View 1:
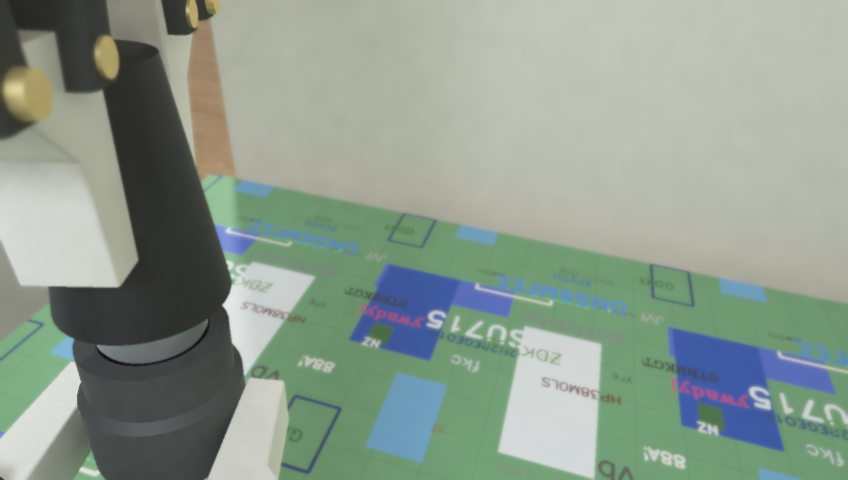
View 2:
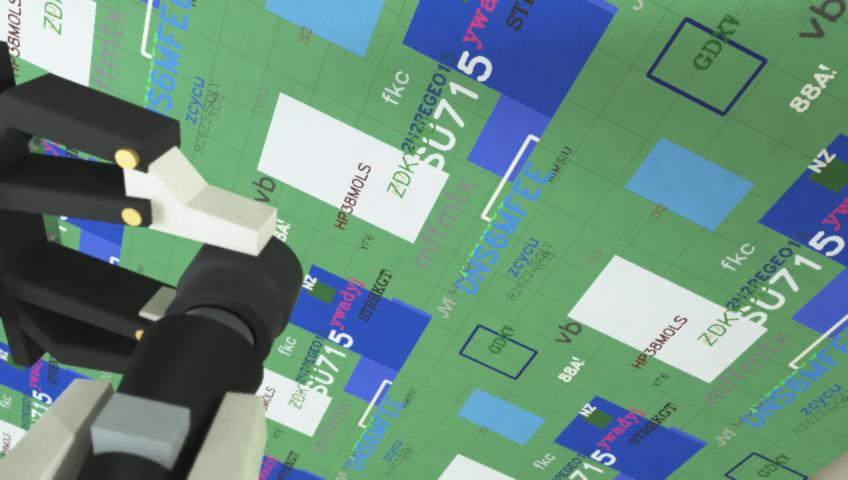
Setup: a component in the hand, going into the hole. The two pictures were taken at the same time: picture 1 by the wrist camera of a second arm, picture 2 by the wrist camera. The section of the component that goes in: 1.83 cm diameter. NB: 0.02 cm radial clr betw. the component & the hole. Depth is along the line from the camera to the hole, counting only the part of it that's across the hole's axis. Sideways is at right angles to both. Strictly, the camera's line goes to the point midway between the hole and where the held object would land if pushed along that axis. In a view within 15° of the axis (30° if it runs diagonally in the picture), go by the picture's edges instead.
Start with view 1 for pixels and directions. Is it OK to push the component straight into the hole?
Yes. It's lined up and straight, so slide it straight in.
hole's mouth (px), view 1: [154, 330]
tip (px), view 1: [154, 329]
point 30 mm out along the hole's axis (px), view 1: [122, 175]
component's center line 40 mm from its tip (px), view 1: [108, 110]
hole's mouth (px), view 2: [217, 335]
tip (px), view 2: [216, 336]
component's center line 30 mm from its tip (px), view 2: [156, 444]
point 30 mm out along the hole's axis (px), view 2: [160, 442]
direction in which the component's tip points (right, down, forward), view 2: [0.08, -0.55, 0.83]
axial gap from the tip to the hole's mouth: 0.3 mm
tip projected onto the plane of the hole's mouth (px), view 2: [216, 335]
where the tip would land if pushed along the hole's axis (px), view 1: [154, 330]
